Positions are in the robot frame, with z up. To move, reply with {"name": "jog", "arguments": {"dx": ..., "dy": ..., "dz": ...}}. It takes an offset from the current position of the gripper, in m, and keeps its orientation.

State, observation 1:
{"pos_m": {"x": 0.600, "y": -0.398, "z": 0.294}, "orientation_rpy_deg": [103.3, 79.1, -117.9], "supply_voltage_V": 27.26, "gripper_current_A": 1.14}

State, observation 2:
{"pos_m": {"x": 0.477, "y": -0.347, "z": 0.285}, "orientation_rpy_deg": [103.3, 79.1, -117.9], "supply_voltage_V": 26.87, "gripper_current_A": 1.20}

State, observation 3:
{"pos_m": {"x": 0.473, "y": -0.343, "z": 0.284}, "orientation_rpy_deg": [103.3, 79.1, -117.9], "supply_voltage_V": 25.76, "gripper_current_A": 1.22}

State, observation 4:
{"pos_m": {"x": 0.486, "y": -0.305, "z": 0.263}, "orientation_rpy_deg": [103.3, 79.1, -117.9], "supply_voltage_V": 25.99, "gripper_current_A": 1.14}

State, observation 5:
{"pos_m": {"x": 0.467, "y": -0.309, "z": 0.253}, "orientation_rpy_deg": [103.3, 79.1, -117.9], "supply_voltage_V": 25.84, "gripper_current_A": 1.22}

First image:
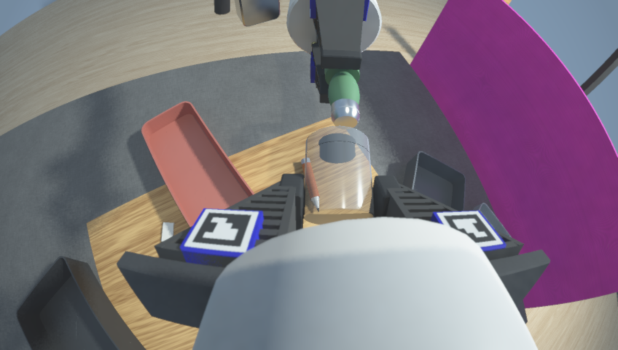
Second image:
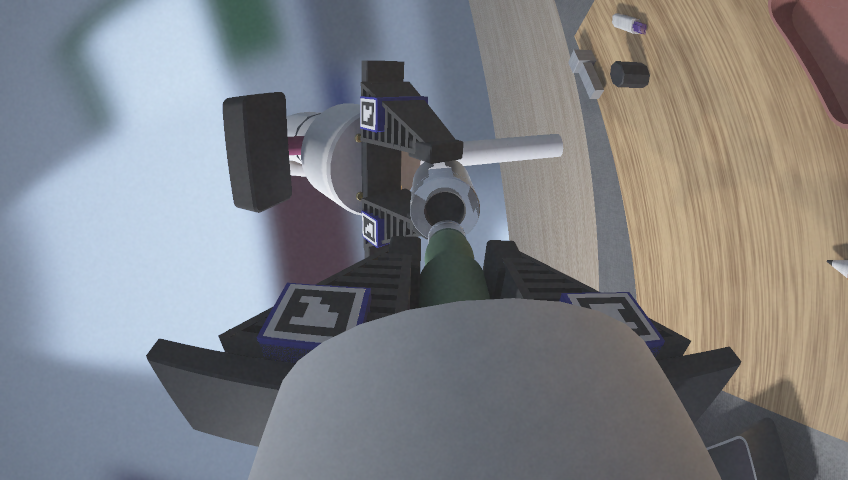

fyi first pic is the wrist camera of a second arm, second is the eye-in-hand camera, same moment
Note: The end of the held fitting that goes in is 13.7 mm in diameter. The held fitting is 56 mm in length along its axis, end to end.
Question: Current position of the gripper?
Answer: {"x": 0.467, "y": -0.309, "z": 0.253}
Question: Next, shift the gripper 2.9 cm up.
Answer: {"name": "jog", "arguments": {"dx": 0.000, "dy": 0.000, "dz": 0.029}}
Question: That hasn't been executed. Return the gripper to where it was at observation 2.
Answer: {"name": "jog", "arguments": {"dx": 0.010, "dy": -0.038, "dz": 0.032}}
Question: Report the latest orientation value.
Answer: [103.3, 79.1, -117.9]
